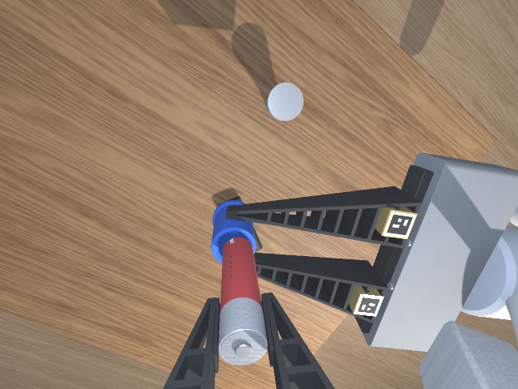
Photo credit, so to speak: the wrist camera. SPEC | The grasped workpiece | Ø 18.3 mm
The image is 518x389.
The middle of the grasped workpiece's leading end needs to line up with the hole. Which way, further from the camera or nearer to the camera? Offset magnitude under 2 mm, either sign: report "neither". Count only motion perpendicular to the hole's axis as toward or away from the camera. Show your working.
Tip at (238, 250), hole at (233, 247)
Gap along the axis ≈ 1.0 mm
Pushed straight in, it lands at (237, 249)
Its miss has a component of 1.6 px further from the camera
Scale that way ≈ 1.42 px/mm
Offset = 1.6 / 1.42 = 1.1 mm
Final answer: neither
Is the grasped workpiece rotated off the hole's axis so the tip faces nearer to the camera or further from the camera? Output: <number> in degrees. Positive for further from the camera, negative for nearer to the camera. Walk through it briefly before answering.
If it were straight, the grasped workpiece would be seen about 33° from end-on
It's seen about 33° from end-on
Its back end leans 33 - 33 = 0°
Final answer: 0
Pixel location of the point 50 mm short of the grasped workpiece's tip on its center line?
(241, 316)
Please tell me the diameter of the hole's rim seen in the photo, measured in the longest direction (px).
33 px
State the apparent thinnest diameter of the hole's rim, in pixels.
28 px
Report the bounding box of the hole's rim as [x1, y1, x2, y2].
[217, 233, 250, 261]
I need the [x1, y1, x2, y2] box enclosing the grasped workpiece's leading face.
[222, 236, 253, 262]
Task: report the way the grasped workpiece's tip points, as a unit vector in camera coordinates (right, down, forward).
[-0.11, -0.35, 0.93]
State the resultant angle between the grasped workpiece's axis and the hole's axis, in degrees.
0°
